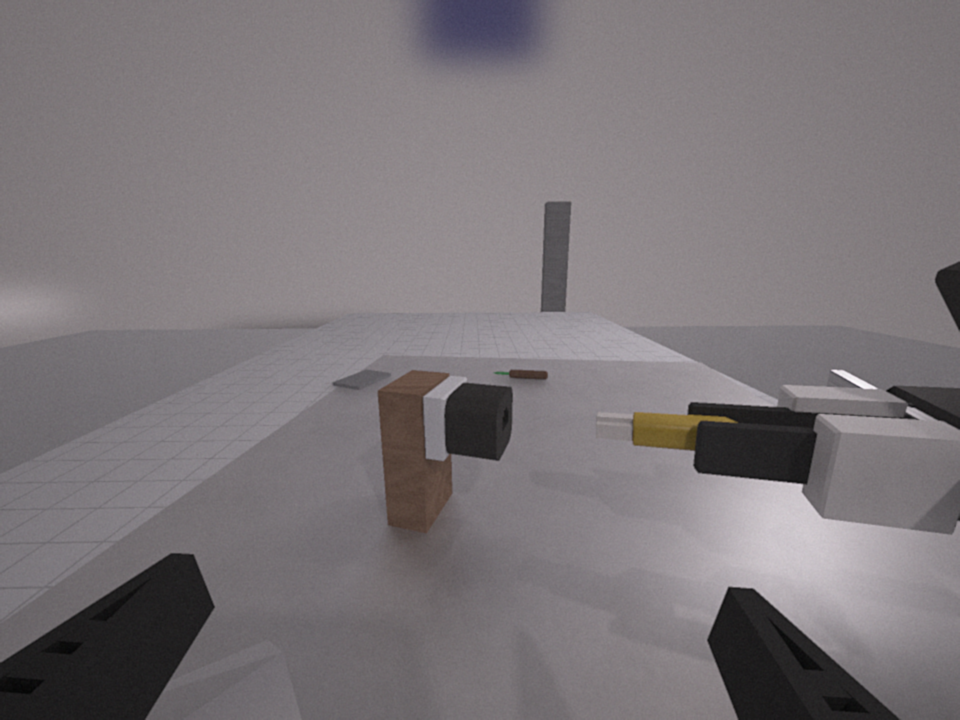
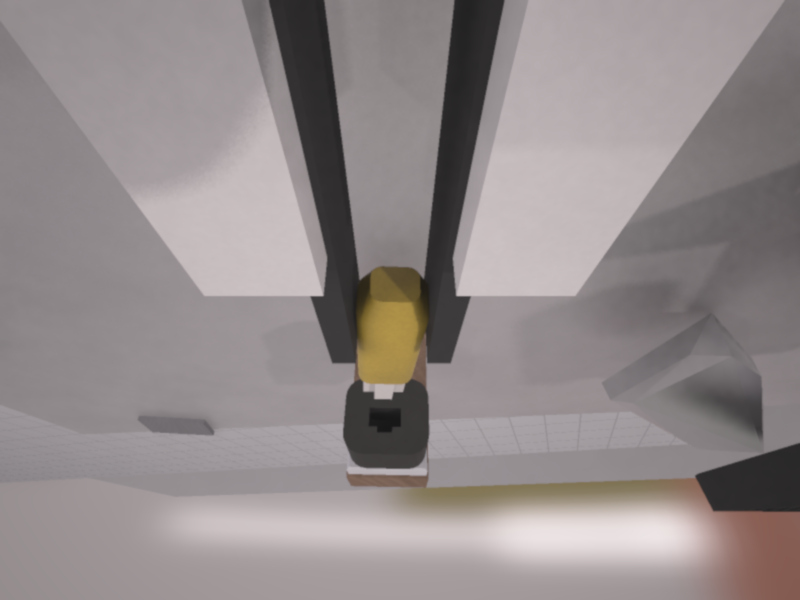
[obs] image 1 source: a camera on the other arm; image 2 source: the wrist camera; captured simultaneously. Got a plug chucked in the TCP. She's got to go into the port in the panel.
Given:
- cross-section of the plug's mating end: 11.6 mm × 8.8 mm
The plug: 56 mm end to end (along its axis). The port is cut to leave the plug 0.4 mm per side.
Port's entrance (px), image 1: (505, 419)
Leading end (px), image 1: (597, 425)
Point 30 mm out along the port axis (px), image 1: (569, 427)
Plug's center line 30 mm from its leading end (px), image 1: (671, 431)
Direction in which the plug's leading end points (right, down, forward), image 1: [-0.93, -0.02, 0.36]
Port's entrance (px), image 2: (385, 417)
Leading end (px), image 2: (383, 381)
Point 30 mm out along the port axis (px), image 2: (382, 387)
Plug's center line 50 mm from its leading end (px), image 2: (393, 299)
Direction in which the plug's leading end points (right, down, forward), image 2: [-0.06, 0.48, 0.88]
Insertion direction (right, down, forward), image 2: [0.01, 0.55, 0.84]
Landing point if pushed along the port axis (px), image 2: (386, 424)
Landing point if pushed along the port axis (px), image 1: (505, 415)

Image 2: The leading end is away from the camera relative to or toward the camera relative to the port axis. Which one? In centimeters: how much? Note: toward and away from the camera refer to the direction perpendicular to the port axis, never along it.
Toward, 0.28 cm

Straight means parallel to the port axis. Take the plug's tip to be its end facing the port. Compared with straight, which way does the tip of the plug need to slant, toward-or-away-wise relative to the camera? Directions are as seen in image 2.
Toward the camera

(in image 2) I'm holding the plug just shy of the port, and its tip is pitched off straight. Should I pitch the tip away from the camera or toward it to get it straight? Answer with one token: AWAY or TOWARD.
TOWARD

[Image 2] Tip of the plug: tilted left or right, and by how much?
Left by 4°

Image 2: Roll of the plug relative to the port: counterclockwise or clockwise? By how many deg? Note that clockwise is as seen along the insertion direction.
Counterclockwise, 1°

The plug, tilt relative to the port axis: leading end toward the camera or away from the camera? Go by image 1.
Away

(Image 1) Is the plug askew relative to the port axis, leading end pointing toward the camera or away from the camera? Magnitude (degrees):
Away, 6°

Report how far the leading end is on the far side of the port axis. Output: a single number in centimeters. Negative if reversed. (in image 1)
-0.18
